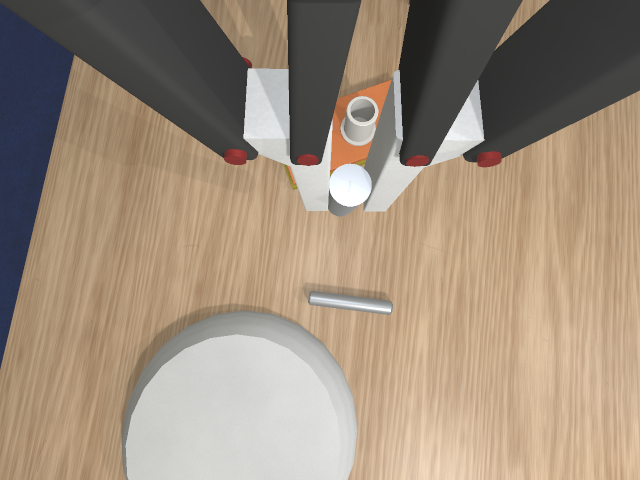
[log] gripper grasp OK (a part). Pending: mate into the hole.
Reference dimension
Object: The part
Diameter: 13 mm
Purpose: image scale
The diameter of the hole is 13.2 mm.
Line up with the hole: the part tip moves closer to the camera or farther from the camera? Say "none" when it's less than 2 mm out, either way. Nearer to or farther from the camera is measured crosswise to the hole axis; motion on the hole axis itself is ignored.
Farther

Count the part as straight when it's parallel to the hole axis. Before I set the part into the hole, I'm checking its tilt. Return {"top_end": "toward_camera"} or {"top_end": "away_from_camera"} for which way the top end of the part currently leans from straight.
{"top_end": "toward_camera"}

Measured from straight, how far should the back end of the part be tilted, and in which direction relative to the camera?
7°, away from the camera
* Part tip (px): (340, 202)
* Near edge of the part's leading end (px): (337, 216)
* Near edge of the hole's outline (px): (359, 121)
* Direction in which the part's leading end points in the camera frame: [-0.01, 0.00, 1.00]
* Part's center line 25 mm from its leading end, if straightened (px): (343, 189)
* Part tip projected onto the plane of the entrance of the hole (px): (339, 207)
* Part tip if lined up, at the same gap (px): (365, 99)
